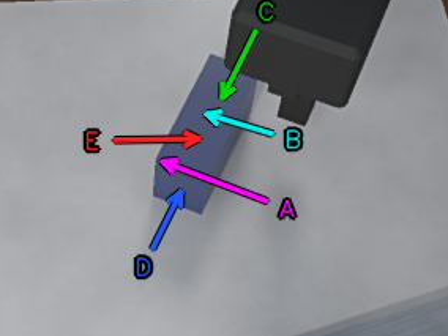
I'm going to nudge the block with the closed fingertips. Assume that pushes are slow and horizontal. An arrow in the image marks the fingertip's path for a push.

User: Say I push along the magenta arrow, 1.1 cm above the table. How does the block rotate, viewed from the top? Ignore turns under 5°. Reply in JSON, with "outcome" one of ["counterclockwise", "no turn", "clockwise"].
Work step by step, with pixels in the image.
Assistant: The push goes from (266, 201) to (162, 161).
In the image, it goes mostly left.
The center of mass is at (206, 133). Projected to the push's height, it's at (204, 141).
The push's line passes below the center of mass.
Pushing left, below the center of mass, turns it clockwise.
Answer: {"outcome": "clockwise"}
